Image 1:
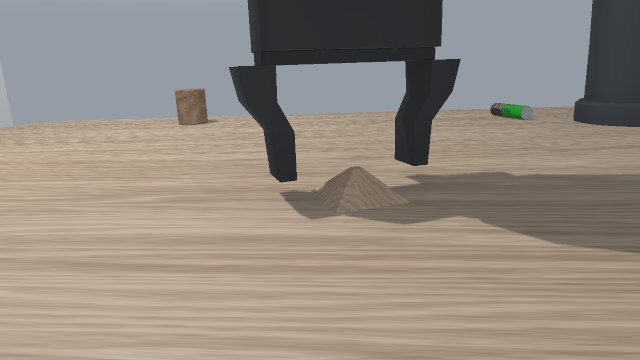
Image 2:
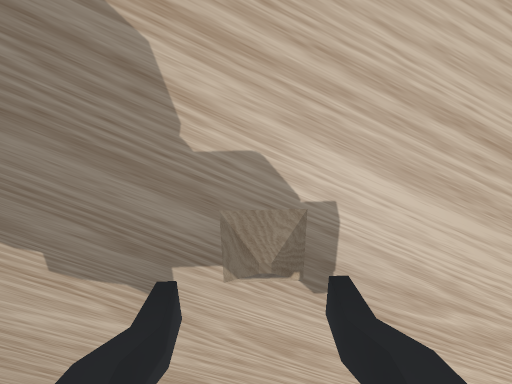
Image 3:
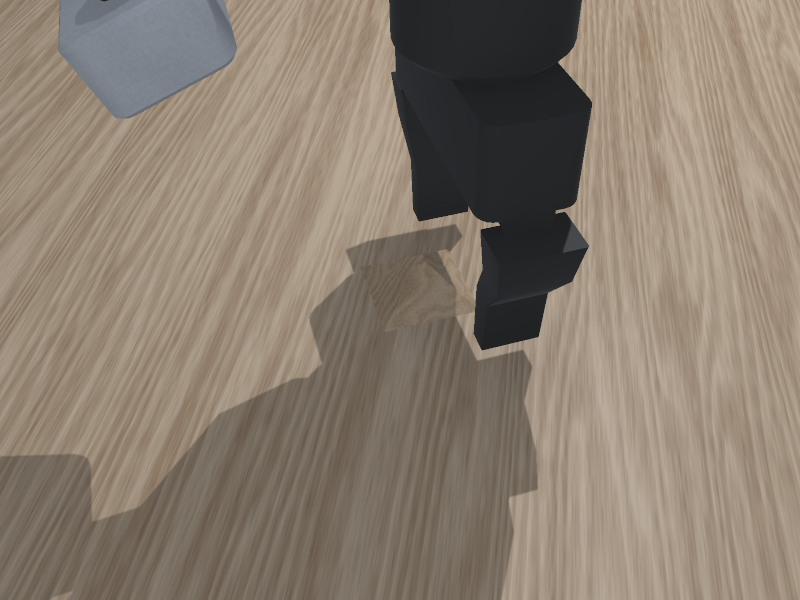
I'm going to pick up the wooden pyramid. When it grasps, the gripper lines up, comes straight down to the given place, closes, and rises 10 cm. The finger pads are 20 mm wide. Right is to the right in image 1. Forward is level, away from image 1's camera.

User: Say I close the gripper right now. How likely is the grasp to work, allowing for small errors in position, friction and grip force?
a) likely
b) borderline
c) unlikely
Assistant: c
